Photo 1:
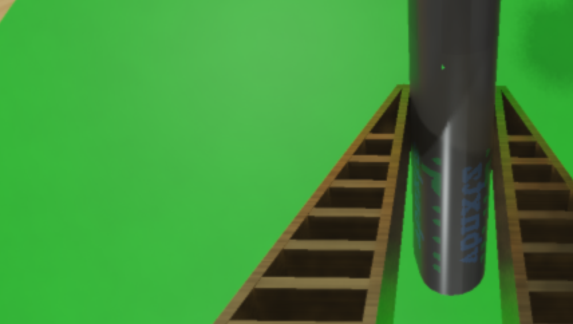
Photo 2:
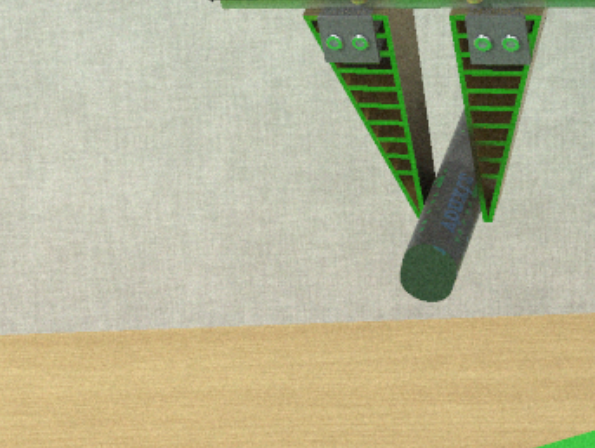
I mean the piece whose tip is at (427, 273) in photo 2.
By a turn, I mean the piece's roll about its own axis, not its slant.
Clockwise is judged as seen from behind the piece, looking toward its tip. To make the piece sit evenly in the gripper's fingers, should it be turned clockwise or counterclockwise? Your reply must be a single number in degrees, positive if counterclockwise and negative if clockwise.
-17
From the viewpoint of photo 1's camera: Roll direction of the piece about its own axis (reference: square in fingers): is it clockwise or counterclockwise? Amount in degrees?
counterclockwise, 17°
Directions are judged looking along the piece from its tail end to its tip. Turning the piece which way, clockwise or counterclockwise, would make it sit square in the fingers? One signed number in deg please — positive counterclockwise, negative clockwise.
-17
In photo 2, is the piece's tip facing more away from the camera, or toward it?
toward
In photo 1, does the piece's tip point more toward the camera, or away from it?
away
